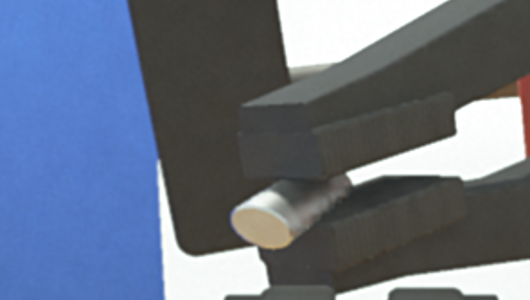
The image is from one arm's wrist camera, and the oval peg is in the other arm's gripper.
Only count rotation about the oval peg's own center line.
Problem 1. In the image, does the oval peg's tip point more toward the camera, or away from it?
Toward

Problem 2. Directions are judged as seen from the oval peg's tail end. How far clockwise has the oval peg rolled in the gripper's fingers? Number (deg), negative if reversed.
-24

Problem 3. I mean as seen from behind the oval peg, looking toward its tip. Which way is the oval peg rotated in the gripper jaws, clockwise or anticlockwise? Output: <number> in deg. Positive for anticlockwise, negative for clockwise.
24

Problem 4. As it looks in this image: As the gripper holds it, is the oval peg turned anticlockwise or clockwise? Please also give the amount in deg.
Clockwise, 24 deg
